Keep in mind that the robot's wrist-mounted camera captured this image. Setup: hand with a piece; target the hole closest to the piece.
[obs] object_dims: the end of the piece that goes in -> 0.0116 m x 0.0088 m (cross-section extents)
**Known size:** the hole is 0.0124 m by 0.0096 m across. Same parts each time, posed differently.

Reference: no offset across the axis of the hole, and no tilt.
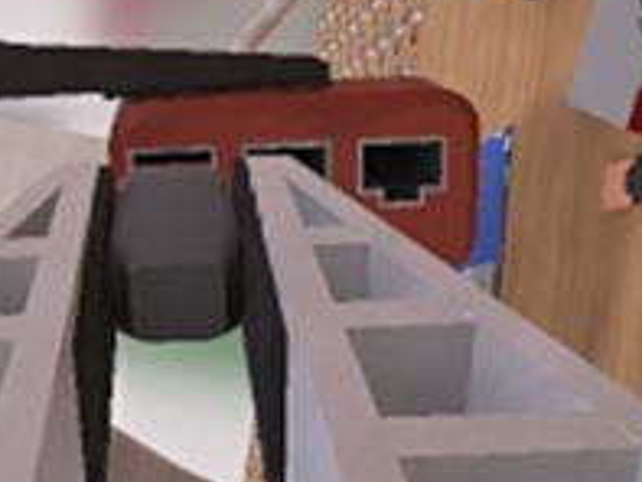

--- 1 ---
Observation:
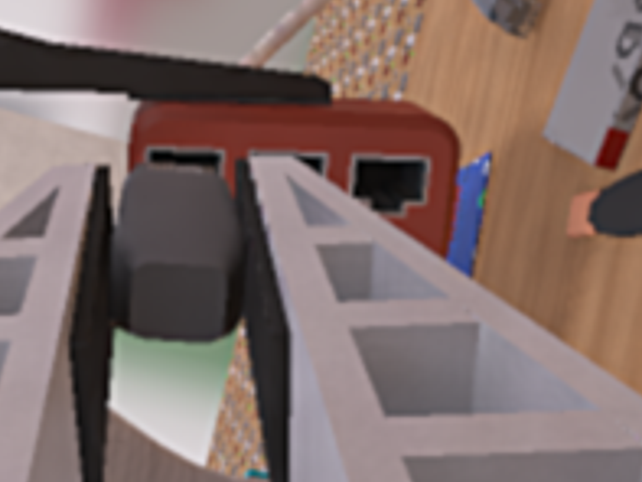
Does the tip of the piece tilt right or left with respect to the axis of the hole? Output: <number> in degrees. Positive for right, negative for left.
0.0
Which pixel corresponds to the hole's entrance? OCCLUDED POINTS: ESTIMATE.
[184, 171]
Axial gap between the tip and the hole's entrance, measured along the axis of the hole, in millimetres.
Unclear when looking along the axis: about 11 to 28 mm. A look from the side would help.

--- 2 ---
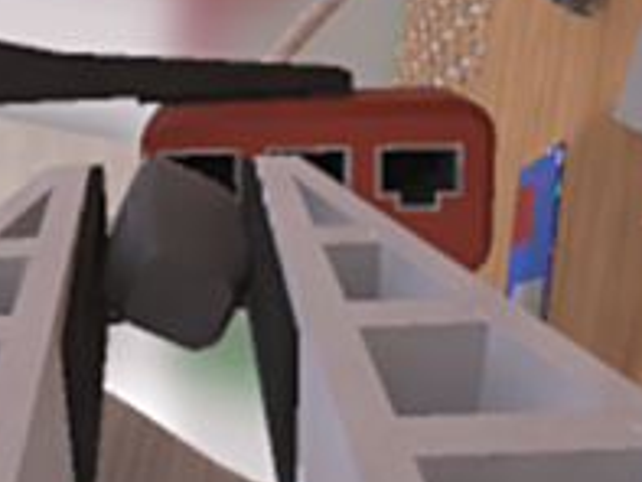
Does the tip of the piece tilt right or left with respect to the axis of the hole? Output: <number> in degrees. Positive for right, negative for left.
-5.1
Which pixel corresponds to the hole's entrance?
[199, 175]
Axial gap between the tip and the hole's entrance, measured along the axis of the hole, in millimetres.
Unclear when looking along the axis: about 6 to 22 mm. A look from the side would help.

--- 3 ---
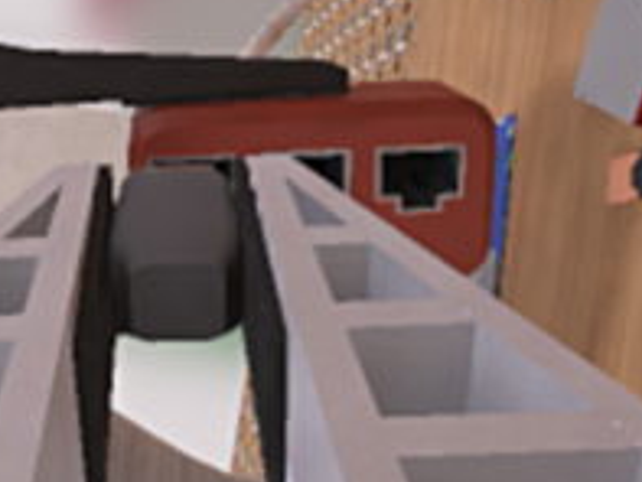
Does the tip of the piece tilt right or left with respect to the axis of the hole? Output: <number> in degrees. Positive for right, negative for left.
0.4
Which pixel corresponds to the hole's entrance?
[192, 182]
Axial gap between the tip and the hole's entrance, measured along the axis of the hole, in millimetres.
7.4 mm

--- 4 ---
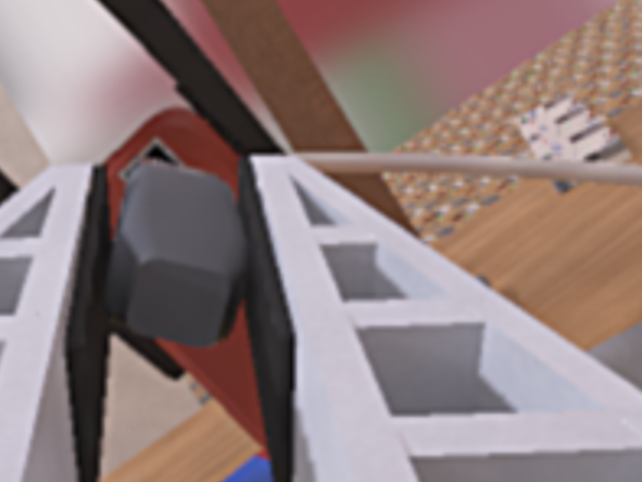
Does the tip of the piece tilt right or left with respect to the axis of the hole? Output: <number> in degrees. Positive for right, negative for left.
-3.0
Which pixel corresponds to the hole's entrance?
[167, 186]
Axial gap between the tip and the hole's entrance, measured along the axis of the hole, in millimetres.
Unclear when looking along the axis: about 1 to 16 mm. A look from the side would help.

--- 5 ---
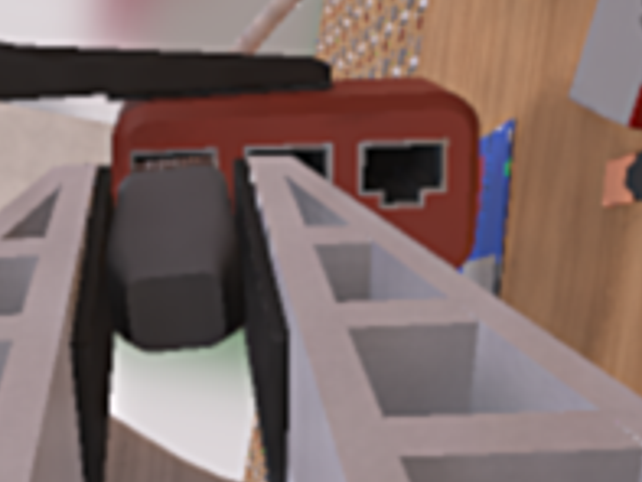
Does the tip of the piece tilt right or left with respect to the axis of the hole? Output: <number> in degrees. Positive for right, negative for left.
0.4
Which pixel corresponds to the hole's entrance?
[174, 176]
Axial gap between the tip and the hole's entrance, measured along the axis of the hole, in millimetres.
8.0 mm

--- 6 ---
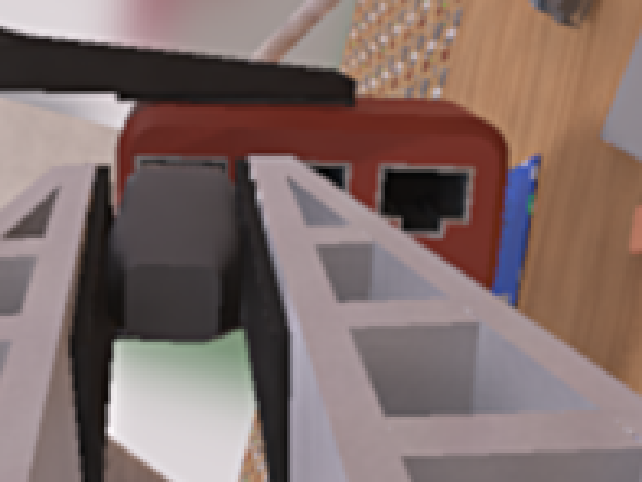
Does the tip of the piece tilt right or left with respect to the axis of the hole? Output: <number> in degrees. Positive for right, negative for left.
0.0
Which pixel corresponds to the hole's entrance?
[181, 185]
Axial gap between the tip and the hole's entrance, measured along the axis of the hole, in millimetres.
Unclear when looking along the axis: about 0 to 5 mm. A look from the side would help.

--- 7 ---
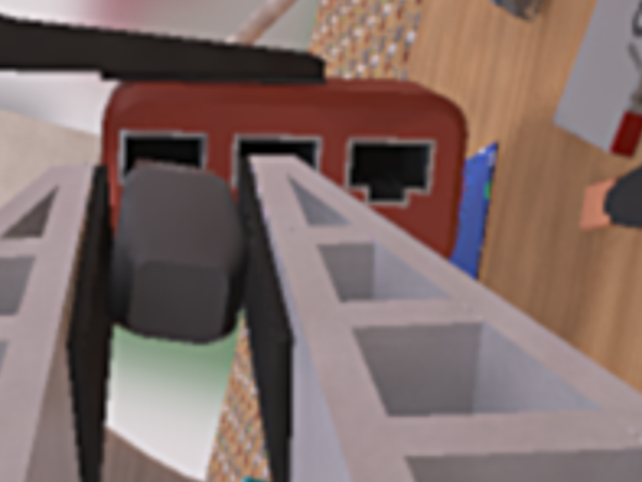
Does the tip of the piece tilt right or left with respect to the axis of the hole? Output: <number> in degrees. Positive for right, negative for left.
-0.1
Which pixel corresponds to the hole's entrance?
[162, 158]
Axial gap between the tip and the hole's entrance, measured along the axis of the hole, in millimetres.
Unclear when looking along the axis: about 0 to 14 mm. A look from the side would help.
